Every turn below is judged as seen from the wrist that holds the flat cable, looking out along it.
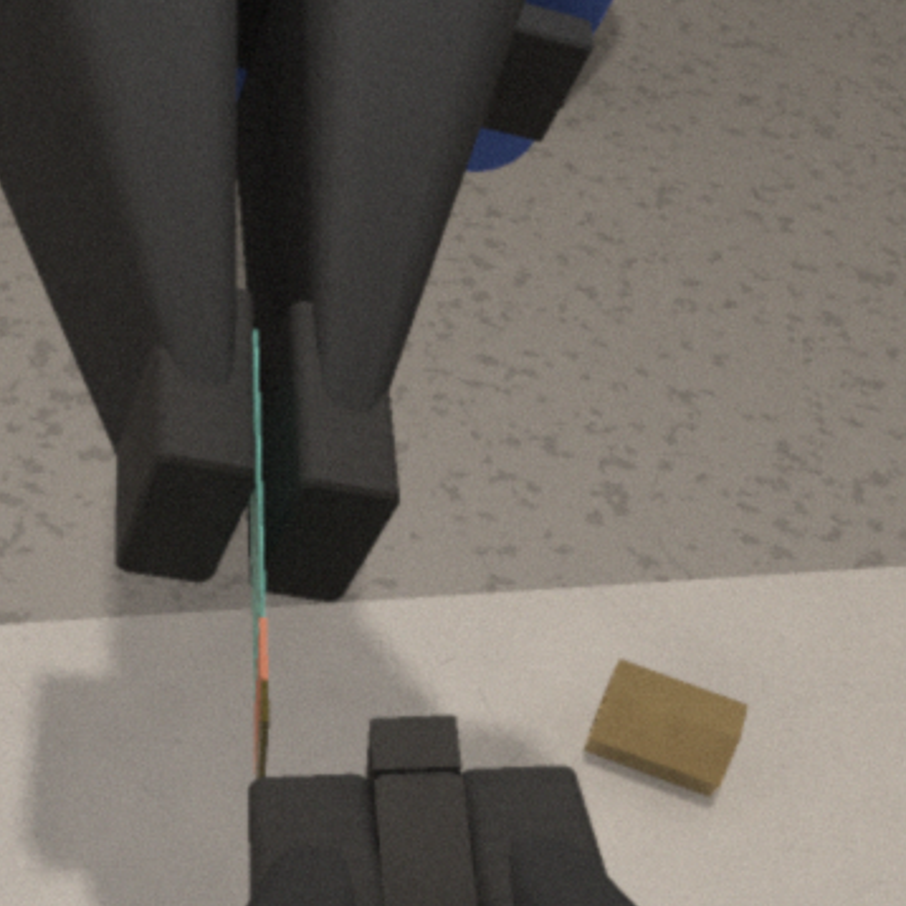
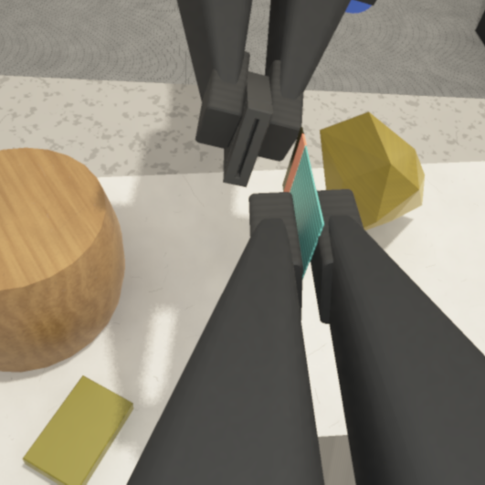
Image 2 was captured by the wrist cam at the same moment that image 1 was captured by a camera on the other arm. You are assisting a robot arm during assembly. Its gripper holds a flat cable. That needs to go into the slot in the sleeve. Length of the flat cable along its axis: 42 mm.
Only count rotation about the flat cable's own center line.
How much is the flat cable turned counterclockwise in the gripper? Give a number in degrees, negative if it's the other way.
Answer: -15
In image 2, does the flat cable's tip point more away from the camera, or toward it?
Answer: Away
